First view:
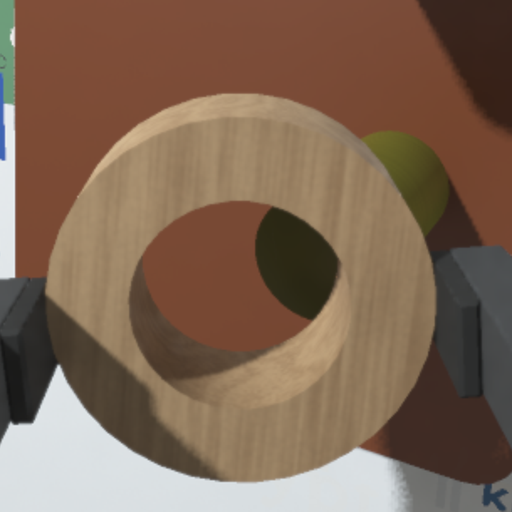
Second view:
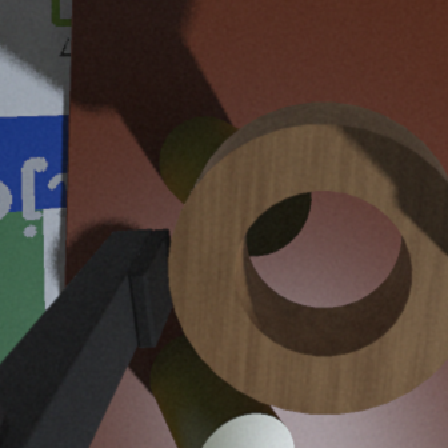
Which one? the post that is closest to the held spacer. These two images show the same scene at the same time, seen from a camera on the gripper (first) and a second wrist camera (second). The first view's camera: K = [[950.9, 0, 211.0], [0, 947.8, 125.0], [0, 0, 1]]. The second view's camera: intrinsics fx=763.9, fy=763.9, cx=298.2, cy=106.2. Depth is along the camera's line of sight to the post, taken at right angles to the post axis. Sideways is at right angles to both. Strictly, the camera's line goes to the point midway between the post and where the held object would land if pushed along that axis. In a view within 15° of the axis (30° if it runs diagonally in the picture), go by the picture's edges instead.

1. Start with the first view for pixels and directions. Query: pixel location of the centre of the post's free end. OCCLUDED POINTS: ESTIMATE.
(317,258)
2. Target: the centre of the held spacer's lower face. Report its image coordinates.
(240,260)
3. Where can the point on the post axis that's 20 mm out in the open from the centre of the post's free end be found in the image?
(258,317)
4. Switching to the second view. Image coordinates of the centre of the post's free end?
(261,203)
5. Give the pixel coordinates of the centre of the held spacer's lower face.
(323,235)
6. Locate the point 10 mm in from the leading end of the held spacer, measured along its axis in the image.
(323,260)
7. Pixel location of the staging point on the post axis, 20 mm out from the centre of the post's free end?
(308,237)
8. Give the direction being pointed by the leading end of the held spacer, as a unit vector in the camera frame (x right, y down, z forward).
[0.03, -0.21, 0.98]
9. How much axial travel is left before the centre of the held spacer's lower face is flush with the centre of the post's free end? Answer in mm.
11.8 mm
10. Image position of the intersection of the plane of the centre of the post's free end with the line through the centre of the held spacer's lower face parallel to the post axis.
(295,215)
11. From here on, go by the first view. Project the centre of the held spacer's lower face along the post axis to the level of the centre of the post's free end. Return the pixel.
(276,231)
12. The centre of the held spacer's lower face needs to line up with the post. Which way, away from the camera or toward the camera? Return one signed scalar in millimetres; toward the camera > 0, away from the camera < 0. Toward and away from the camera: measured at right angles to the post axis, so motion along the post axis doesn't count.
2.0
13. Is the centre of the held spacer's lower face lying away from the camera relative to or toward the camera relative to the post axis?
Away
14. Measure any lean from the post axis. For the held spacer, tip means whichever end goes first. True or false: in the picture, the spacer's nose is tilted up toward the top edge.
True
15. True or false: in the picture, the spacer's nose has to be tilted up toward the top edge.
False
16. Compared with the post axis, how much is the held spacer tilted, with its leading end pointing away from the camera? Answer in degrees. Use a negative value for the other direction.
20
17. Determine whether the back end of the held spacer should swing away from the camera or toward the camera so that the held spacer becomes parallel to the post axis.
Away
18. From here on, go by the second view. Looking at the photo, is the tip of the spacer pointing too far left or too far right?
It's pointing too far right.
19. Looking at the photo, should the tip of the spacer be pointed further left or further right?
It should be pointed further left.
